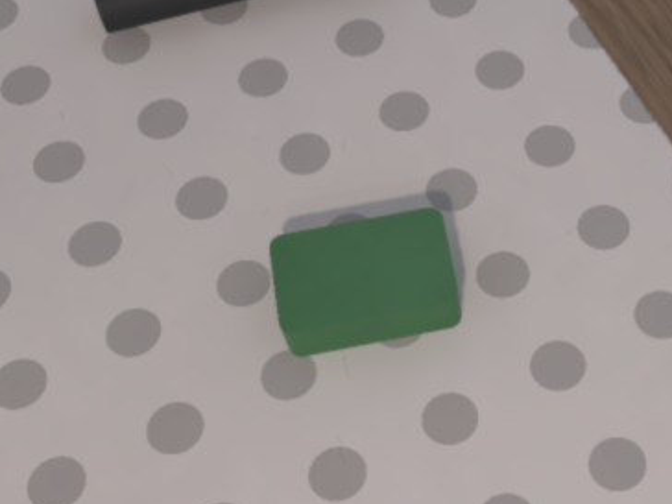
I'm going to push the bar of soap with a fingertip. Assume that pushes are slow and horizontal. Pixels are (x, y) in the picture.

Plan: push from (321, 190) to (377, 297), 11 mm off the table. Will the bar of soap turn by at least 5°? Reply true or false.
false
